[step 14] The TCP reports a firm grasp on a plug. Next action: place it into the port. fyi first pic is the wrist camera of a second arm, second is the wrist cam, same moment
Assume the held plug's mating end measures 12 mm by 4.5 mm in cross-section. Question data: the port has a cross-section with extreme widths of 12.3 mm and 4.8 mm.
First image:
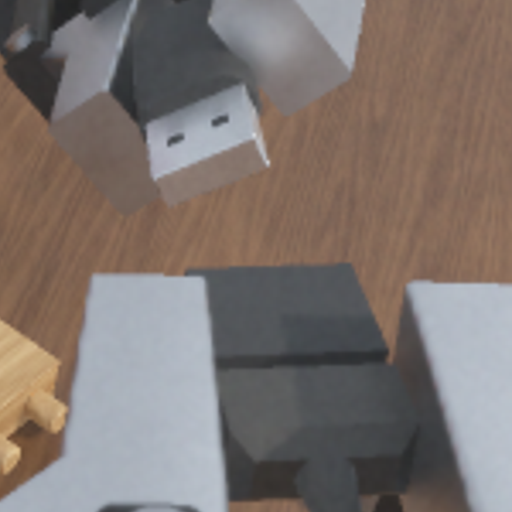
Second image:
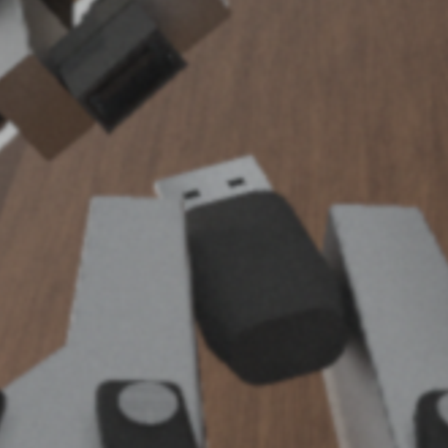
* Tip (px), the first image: [210, 173]
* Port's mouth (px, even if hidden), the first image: [265, 300]
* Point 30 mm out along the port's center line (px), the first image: [210, 140]
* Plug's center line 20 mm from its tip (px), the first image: [194, 85]
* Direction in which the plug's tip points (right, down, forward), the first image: [0.03, 0.56, -0.82]
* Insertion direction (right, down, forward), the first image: [0.10, 0.54, -0.83]
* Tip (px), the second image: [206, 184]
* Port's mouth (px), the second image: [132, 81]
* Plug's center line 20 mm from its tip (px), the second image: [248, 267]
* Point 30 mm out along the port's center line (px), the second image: [191, 166]
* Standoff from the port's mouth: 29.1 mm
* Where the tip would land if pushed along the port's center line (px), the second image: [147, 99]
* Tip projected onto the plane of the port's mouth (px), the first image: [262, 332]
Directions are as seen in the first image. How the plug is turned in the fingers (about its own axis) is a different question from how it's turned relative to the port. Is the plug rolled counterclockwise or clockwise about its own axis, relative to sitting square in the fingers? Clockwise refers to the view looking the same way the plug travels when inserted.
Counterclockwise
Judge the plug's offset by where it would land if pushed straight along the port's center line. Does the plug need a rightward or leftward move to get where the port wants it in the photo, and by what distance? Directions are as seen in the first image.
Rightward, 1.1 mm
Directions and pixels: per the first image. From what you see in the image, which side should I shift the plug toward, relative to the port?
The right
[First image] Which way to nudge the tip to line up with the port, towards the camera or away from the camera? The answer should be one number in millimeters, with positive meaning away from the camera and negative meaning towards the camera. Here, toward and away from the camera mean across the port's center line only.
-3.4
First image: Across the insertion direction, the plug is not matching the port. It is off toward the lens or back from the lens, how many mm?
Back from the lens, 3.4 mm.
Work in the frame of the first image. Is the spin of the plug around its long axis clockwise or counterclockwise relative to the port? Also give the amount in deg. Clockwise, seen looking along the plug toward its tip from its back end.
27 degrees clockwise
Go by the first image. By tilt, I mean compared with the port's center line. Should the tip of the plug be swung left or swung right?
It should be swung right.
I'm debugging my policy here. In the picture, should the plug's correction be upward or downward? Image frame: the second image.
Upward
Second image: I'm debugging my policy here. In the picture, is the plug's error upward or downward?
Downward
